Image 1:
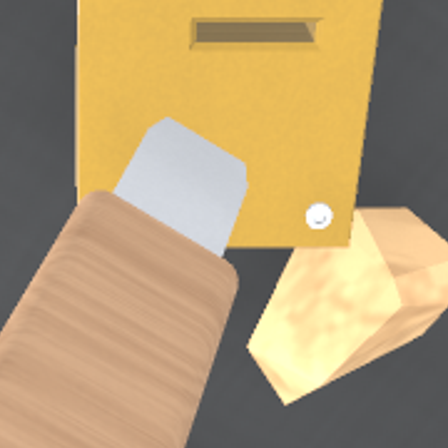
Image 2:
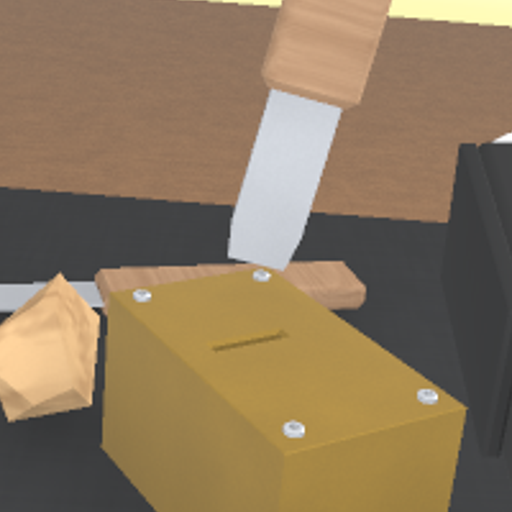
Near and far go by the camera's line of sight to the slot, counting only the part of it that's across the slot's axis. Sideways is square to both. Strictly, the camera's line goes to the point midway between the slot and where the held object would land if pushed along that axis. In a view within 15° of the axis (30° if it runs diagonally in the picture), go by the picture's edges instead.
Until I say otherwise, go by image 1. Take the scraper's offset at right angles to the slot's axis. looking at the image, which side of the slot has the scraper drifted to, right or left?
left
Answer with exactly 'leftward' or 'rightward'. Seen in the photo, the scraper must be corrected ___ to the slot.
rightward
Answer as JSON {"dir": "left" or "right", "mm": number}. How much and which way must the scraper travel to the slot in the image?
{"dir": "right", "mm": 11}
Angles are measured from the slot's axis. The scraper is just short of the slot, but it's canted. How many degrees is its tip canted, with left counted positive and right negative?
-13.0°
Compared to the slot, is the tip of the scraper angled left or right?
Right.
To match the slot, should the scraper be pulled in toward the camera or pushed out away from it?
Pulled in
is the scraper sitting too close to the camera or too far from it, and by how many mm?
too far from the camera, 8 mm
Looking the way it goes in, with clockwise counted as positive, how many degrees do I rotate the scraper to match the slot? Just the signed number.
-26.3
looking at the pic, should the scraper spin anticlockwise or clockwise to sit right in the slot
anticlockwise
